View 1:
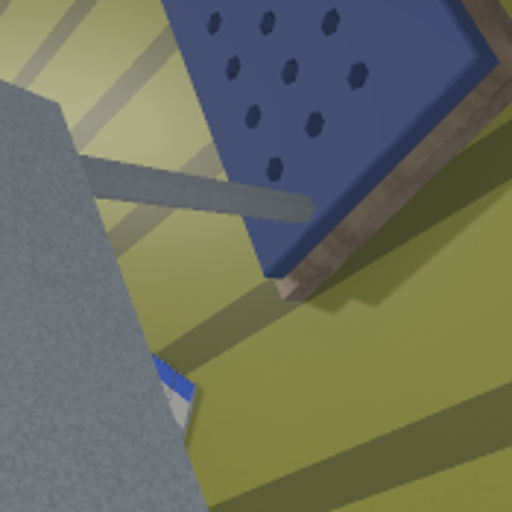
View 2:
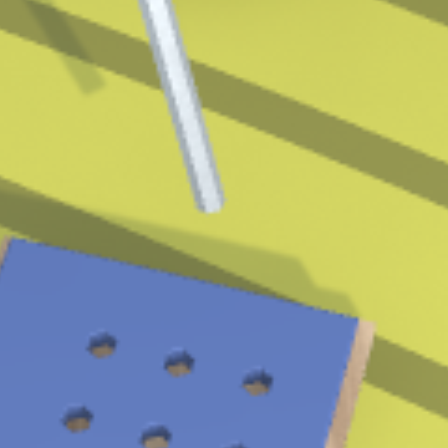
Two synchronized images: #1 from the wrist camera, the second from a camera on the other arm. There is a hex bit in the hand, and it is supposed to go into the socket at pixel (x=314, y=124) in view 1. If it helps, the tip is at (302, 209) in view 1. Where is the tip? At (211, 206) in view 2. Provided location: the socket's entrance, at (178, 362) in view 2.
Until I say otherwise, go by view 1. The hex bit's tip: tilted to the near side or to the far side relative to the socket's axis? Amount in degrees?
26° to the far side
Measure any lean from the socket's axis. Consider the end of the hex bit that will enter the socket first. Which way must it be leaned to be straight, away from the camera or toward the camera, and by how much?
Toward the camera, 26°
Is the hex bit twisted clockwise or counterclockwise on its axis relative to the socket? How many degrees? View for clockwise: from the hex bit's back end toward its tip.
Unclear from this view: somewhere between 12° clockwise and 21° counterclockwise. A closer look or another angle would help.
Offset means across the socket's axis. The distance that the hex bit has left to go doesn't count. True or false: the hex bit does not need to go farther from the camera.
False
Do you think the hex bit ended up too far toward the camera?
Yes
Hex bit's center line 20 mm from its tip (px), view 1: (228, 198)
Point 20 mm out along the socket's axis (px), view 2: (176, 282)
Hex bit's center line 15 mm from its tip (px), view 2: (184, 106)
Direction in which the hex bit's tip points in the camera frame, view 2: [0.21, 0.63, 0.74]
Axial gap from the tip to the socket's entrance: 10.0 mm
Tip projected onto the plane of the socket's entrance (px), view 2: (211, 247)
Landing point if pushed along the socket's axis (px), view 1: (360, 218)
